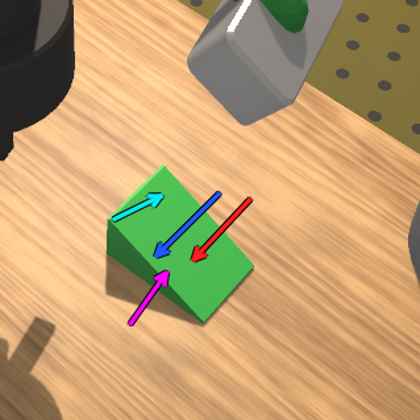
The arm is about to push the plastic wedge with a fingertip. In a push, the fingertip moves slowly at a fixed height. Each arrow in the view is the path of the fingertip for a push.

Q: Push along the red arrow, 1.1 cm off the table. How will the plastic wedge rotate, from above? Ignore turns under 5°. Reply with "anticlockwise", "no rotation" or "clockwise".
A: clockwise
